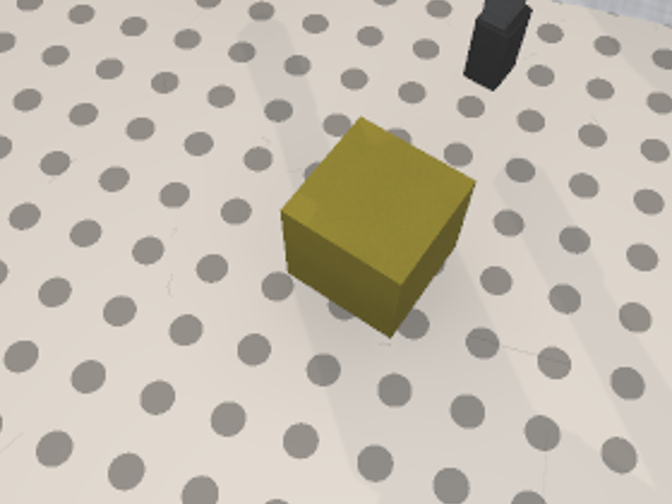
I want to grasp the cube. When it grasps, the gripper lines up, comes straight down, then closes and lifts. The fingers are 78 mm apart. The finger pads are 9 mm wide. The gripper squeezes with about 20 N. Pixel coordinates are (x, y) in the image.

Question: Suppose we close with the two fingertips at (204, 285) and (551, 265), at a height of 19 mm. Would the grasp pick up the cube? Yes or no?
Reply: No
